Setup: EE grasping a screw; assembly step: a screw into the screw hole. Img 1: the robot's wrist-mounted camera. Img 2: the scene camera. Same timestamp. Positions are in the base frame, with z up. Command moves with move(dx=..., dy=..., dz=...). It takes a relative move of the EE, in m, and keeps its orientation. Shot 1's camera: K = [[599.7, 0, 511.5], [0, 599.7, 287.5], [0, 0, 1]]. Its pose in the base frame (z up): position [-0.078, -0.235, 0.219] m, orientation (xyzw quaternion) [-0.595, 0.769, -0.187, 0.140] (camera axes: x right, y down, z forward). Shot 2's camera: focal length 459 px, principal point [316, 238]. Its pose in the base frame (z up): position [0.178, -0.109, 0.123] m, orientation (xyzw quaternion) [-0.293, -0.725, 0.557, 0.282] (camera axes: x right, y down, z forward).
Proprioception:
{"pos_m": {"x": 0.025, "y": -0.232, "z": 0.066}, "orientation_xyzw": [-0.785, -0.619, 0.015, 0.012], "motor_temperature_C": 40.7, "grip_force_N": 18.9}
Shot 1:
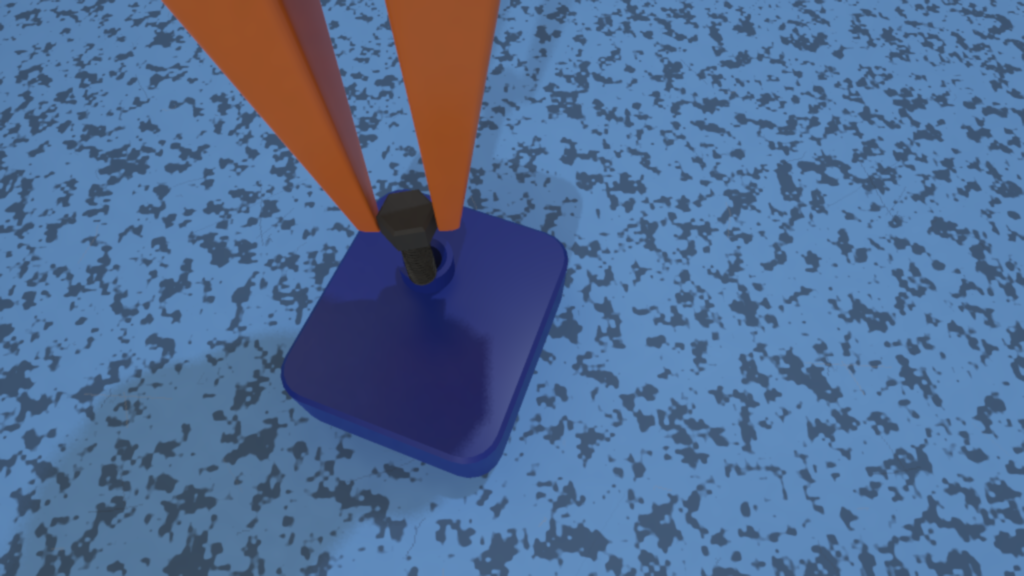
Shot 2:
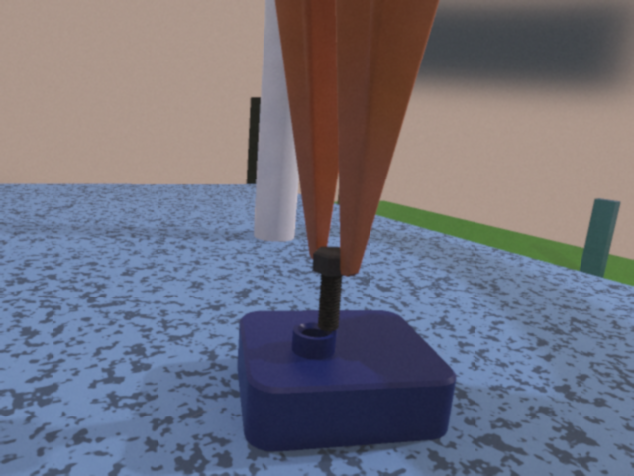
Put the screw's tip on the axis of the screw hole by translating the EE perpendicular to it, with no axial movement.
move(dx=0.007, dy=-0.002, dz=0.000)
